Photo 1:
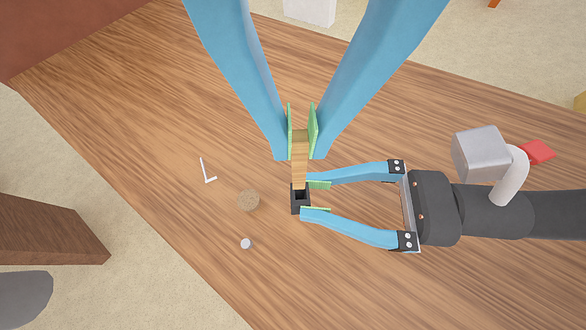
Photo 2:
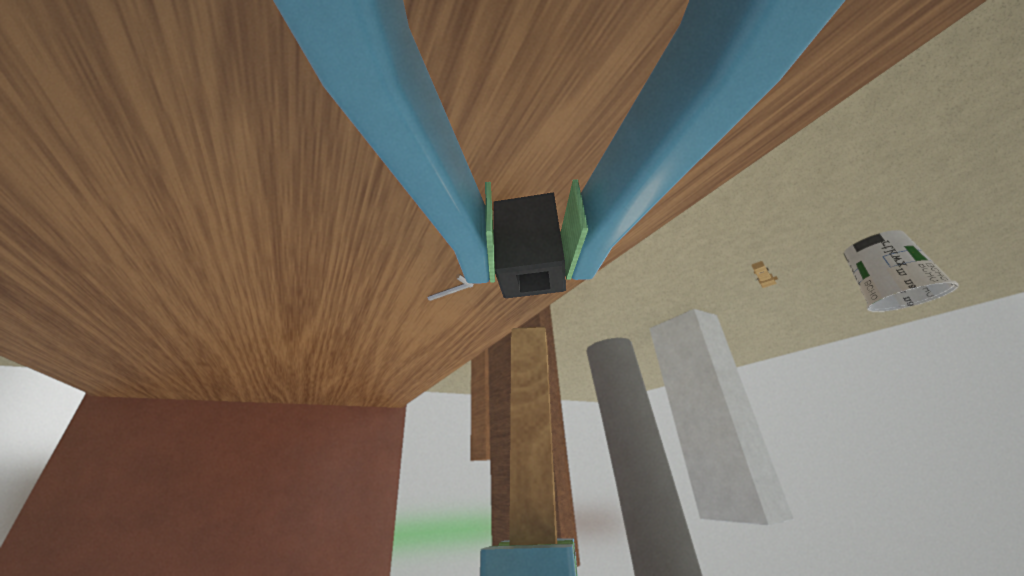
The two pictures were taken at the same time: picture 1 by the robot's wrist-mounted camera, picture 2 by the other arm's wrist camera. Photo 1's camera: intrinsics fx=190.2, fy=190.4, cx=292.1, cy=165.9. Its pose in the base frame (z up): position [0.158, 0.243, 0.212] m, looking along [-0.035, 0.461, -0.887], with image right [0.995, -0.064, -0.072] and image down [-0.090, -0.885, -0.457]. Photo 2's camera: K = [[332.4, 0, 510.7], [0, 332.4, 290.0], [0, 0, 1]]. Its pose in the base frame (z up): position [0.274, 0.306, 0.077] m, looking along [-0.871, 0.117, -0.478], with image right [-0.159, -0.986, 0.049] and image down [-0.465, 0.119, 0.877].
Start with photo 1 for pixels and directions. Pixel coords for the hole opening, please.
(300, 194)
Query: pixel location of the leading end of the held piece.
(298, 184)
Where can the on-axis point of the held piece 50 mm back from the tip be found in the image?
(298, 157)
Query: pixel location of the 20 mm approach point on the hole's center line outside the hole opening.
(301, 187)
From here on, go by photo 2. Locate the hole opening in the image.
(533, 282)
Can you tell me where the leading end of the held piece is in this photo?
(529, 333)
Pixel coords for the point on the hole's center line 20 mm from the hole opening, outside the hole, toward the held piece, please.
(537, 326)
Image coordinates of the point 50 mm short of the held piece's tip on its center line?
(533, 485)
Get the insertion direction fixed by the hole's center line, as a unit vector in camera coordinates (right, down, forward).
[-0.03, -0.83, 0.56]
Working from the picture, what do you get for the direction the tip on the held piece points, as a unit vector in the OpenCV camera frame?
[0.01, -0.85, 0.52]
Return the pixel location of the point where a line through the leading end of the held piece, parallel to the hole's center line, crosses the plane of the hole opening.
(526, 288)
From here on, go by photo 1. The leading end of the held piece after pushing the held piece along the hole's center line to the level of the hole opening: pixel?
(297, 191)
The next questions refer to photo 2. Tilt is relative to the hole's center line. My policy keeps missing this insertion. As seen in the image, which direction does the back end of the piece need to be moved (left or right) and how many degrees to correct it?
Right, 3 degrees
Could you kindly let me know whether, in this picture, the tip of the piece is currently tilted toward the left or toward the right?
The tip is tilted toward the right.
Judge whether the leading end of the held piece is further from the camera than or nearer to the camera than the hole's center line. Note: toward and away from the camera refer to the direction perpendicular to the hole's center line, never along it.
further
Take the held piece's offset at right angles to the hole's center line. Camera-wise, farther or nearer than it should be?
Farther
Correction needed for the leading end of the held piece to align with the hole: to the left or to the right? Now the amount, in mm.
right, 3.2 mm
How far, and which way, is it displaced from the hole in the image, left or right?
3.2 mm left
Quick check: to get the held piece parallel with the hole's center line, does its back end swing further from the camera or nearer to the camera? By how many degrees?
nearer, 2°
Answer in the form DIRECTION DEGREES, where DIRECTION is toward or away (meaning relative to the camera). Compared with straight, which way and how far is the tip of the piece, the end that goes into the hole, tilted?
toward 2
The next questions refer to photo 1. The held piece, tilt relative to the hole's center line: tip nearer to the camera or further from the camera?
nearer
